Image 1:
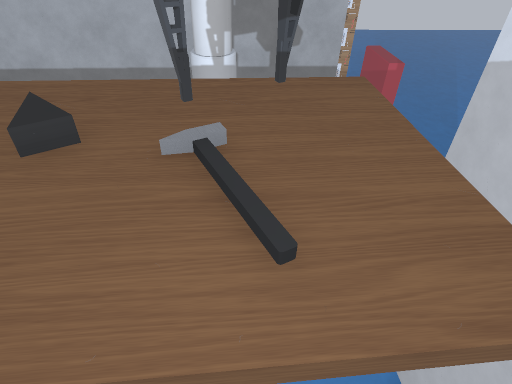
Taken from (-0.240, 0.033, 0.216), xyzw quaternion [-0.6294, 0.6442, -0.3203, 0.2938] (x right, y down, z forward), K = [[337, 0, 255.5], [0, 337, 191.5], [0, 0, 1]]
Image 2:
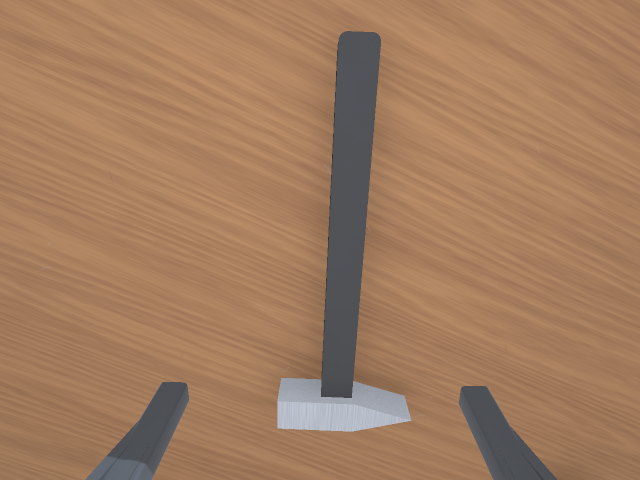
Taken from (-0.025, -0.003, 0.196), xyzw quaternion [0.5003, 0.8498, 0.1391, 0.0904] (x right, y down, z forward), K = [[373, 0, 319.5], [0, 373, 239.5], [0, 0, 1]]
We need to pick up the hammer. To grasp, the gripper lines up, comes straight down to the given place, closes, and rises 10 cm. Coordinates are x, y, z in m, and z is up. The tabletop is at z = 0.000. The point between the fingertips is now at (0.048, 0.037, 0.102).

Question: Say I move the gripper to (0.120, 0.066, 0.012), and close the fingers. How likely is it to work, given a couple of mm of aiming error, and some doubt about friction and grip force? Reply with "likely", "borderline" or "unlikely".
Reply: likely
